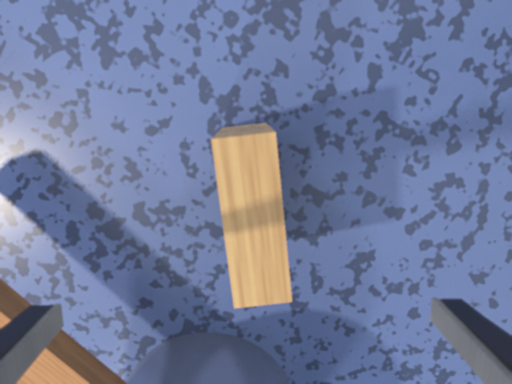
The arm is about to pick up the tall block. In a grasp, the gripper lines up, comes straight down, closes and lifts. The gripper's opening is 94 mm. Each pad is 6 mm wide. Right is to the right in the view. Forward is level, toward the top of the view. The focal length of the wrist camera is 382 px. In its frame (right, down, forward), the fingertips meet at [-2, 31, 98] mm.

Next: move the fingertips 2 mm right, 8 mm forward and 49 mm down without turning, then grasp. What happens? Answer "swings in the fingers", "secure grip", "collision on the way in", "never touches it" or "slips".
secure grip

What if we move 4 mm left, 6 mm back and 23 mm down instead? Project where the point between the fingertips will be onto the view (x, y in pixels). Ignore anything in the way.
[236, 290]

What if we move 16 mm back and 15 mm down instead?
[248, 333]

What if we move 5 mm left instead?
[229, 311]
